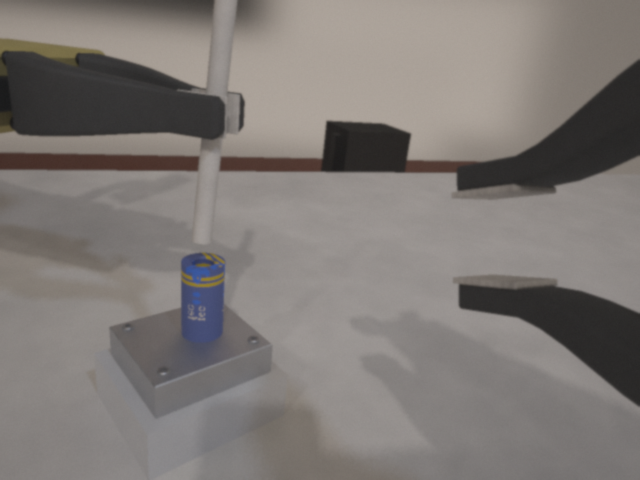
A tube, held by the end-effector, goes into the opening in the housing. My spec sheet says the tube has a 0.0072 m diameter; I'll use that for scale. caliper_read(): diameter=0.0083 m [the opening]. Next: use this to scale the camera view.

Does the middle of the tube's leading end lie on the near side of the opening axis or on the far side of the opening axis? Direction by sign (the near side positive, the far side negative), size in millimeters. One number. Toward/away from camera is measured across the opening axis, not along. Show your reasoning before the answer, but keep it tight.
Leading end at [201, 241], opening at [203, 261]
Gap along the axis ≈ 8.7 mm
Pushed straight in, it lands at [201, 262]
Its miss has a component of 1.6 px to the near side
Scale that way ≈ 1.11 px/mm
Offset = 1.6 / 1.11 = 1.4 mm
Answer: 1.4

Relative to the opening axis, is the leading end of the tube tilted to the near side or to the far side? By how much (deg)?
near side, 7 deg

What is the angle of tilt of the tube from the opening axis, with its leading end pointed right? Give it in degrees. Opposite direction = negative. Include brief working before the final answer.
Leading end at [201, 241]
50 mm back along its center line: [215, 102]
If it were straight, that would be at [203, 102]
The difference has a component of 12.2 px right
At about 3.04 px/mm, that's 12.2 / 3.04 = 4.0 mm
Its back end leans asin(4.0 / 50) = 5° that way, so its leading end points left
Answer: -5

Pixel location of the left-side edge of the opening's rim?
[192, 261]

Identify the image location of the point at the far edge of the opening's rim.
[203, 256]

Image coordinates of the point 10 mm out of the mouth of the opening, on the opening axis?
[203, 236]

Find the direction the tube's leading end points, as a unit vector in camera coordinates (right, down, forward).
[-0.15, 0.96, 0.23]

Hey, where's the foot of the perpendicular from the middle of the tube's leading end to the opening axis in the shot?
[203, 240]
